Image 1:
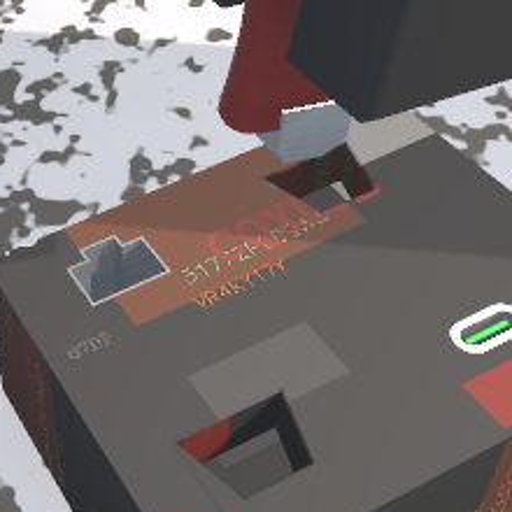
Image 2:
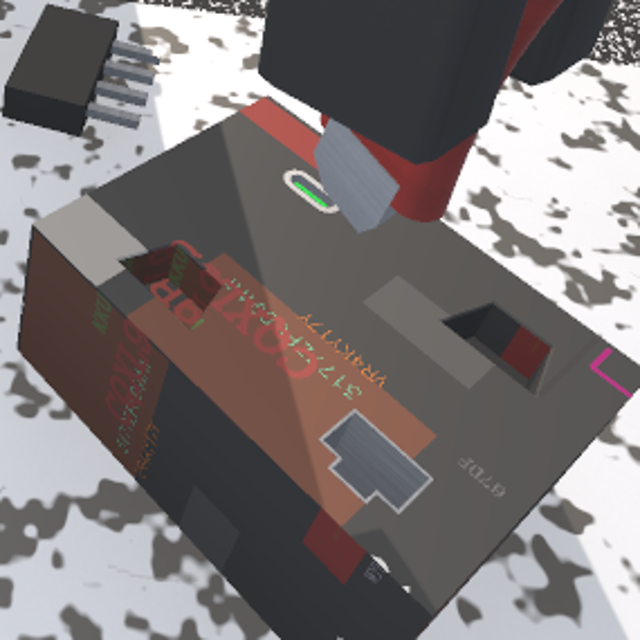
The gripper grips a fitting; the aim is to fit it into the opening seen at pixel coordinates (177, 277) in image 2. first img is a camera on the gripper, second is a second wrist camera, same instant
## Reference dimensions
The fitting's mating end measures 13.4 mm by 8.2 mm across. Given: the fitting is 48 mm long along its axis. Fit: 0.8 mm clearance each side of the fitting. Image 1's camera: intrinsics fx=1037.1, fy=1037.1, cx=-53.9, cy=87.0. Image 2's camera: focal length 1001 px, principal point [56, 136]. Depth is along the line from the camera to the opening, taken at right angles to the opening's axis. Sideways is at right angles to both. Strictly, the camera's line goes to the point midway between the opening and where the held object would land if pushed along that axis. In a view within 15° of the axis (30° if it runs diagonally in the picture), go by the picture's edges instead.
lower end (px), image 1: [295, 146]
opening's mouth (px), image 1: [326, 179]
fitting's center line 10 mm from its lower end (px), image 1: [304, 90]
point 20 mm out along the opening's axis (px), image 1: [342, 78]
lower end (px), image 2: [355, 207]
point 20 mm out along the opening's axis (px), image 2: [203, 183]
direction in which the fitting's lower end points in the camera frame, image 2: [-0.18, 0.73, 0.66]
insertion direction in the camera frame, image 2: [-0.10, 0.73, 0.67]
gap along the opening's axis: 23.3 mm
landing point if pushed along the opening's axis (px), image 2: [307, 317]
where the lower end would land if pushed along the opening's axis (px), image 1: [280, 266]
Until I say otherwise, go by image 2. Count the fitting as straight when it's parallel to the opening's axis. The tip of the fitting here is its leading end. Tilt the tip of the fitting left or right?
Right
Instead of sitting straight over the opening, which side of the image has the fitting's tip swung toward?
Left
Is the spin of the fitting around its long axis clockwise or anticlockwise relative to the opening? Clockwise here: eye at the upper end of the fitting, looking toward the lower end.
clockwise
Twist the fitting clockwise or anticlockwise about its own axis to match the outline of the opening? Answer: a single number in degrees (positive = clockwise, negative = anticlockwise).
-16
